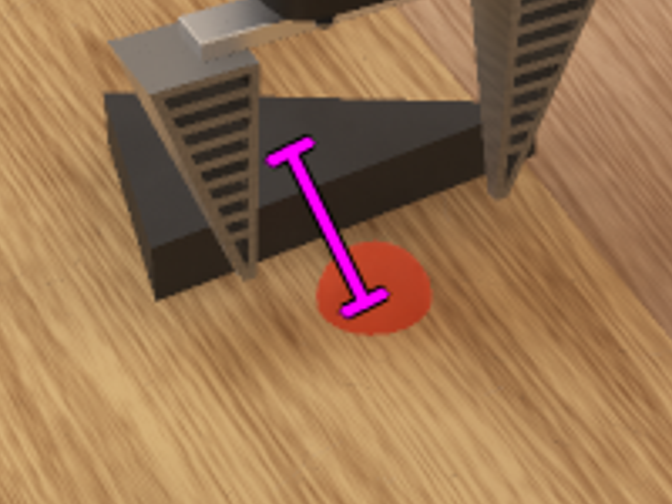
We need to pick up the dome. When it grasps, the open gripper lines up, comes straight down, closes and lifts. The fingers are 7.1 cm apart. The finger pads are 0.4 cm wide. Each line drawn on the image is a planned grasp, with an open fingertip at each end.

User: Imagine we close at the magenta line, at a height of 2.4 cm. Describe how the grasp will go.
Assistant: The fingers miss it, and close on air.
